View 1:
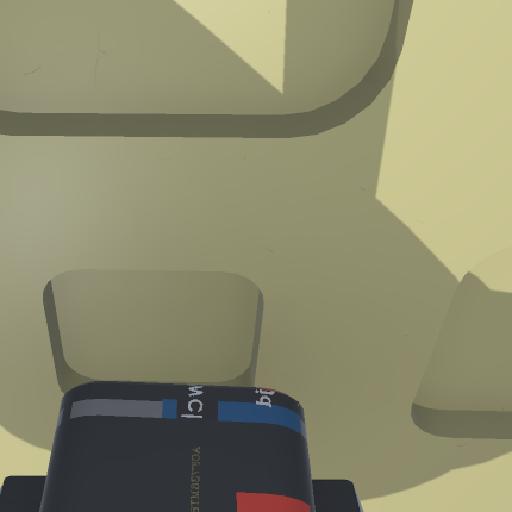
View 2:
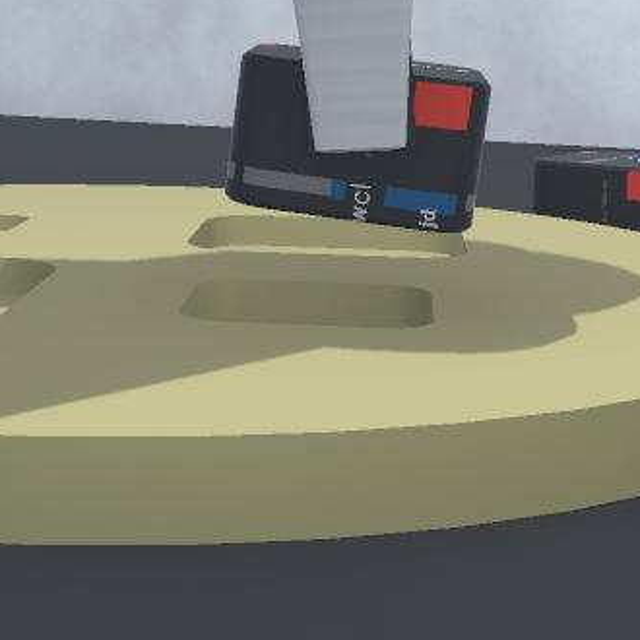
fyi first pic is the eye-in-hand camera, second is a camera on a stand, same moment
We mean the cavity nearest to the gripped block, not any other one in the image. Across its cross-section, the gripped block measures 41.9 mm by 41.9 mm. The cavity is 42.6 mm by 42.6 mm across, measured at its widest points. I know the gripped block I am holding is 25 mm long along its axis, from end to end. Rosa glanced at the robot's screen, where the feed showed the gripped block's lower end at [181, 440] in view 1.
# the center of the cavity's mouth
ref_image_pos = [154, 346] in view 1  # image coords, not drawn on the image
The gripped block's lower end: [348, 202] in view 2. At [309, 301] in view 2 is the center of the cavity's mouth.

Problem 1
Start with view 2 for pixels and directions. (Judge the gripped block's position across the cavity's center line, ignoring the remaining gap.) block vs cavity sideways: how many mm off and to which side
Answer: 6.4 mm, right
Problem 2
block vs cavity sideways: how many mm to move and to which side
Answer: 6.4 mm, left
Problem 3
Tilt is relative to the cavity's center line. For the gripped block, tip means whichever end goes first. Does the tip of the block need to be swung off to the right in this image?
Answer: Yes.
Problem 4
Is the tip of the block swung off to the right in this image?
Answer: No.
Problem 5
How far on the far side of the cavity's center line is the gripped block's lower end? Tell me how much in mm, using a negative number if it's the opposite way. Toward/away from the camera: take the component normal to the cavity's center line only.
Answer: +5.7
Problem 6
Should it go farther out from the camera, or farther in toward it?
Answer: Farther in toward the camera, 5.7 mm.
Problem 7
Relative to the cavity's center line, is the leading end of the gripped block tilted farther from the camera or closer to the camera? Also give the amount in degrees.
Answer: 2° farther
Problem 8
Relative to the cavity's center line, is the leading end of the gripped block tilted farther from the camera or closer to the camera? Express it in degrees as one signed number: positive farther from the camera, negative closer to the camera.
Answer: +2
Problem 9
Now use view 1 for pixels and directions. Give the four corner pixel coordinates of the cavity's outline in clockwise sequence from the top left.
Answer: [36, 268], [268, 272], [251, 411], [62, 406]
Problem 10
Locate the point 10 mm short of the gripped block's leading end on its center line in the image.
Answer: [179, 495]
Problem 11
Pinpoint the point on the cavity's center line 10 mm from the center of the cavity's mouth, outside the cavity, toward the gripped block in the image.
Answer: [151, 387]
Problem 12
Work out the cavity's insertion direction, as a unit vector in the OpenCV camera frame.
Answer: [0.03, -0.59, 0.80]
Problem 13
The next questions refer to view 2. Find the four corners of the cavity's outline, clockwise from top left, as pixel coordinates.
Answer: [202, 277], [430, 286], [435, 330], [172, 319]
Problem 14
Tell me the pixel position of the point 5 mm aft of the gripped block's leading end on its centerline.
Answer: [352, 174]
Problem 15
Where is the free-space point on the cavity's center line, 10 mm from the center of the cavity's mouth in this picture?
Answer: [310, 245]
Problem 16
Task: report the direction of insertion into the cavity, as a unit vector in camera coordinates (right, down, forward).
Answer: [-0.01, 1.00, 0.09]
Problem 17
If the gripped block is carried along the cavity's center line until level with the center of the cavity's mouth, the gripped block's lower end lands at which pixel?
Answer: [346, 297]
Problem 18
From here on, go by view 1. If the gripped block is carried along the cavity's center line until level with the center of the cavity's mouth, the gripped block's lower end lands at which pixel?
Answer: [182, 366]
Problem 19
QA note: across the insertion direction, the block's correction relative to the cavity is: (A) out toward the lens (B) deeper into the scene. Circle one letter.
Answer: A
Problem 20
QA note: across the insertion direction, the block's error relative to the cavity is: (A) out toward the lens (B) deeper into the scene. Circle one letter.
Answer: B
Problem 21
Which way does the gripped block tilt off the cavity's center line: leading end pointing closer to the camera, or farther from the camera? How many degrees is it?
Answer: 6° closer
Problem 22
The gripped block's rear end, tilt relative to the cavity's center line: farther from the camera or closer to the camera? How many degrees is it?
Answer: 6° farther
